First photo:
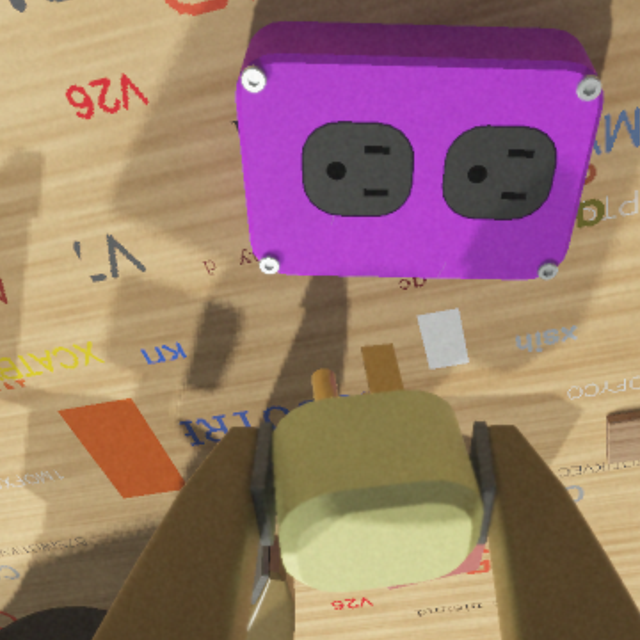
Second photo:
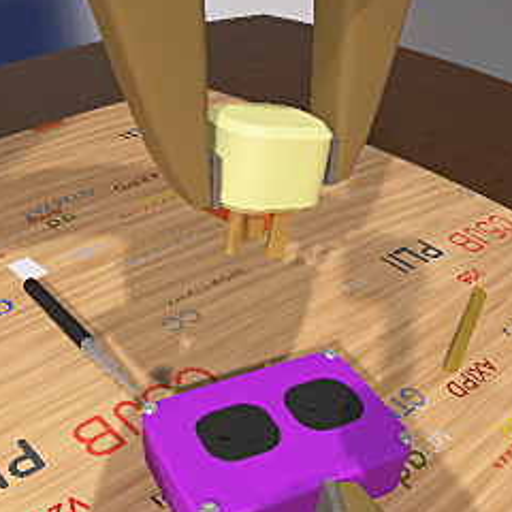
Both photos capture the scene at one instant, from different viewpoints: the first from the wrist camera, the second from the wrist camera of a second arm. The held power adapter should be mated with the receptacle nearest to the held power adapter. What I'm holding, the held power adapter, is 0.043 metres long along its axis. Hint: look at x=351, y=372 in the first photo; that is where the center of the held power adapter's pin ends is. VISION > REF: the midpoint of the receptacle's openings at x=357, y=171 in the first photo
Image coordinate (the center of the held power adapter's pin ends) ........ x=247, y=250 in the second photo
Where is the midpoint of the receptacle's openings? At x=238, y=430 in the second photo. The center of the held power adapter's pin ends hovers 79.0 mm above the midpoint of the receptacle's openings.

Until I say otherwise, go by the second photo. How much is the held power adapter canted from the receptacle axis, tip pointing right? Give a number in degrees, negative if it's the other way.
-7
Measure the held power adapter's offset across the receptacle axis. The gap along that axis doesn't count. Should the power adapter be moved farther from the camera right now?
Yes
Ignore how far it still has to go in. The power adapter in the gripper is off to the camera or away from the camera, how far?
To the camera, 1.5 mm.
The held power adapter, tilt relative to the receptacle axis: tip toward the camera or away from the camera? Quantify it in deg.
toward, 4°
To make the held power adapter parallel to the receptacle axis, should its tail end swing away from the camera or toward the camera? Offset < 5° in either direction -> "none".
none
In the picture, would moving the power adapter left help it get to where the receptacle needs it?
Yes
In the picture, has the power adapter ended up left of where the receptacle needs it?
No
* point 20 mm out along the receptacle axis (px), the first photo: x=356, y=210
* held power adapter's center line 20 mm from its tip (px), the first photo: x=365, y=445
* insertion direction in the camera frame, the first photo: [0.00, -0.71, 0.70]
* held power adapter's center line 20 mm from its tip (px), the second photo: x=258, y=190
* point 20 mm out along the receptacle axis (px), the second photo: x=240, y=391
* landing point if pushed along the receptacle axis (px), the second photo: x=239, y=433
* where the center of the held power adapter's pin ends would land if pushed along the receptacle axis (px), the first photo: x=357, y=177
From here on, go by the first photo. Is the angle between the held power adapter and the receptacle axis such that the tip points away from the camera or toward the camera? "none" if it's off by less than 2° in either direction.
none
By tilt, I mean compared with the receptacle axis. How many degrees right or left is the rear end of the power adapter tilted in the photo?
8° right.
